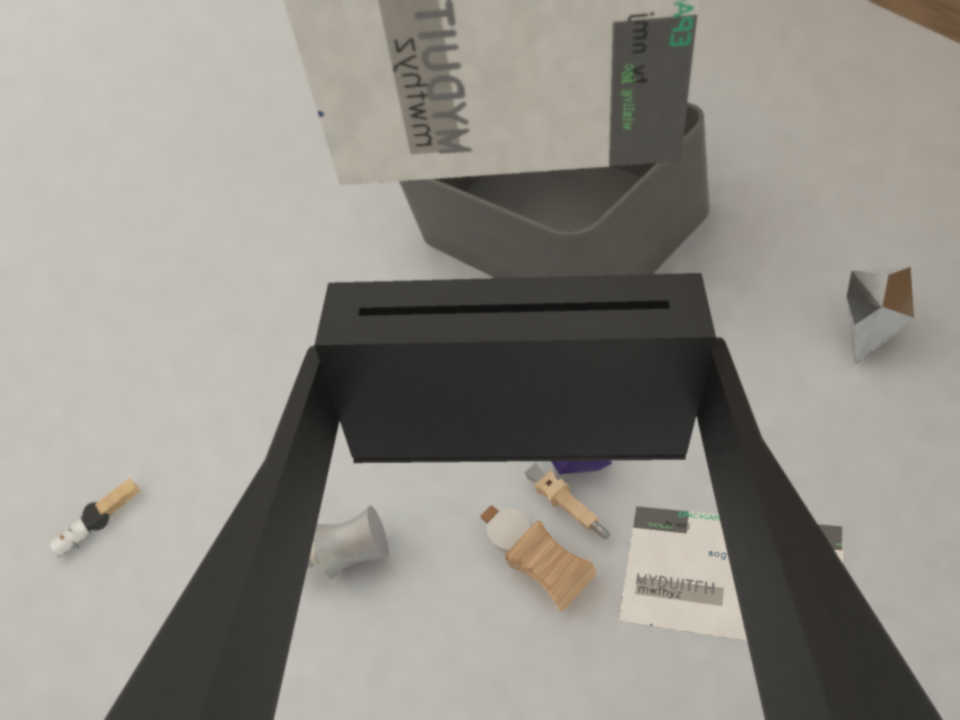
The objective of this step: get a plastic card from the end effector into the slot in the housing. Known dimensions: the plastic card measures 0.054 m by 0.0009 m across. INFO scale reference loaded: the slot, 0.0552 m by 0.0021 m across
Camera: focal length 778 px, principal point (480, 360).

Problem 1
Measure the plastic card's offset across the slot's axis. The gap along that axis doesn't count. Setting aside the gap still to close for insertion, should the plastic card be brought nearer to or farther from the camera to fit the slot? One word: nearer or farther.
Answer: nearer
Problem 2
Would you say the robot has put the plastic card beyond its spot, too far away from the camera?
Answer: Yes
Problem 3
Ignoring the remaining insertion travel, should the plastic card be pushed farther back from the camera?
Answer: No.
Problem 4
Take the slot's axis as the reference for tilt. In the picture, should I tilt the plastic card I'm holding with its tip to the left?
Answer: Yes
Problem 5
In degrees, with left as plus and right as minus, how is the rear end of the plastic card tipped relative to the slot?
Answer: +3°
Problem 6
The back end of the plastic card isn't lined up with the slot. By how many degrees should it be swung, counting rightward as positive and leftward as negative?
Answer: +3°
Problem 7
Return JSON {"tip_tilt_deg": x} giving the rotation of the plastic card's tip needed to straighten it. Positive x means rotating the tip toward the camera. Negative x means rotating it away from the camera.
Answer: {"tip_tilt_deg": 2}
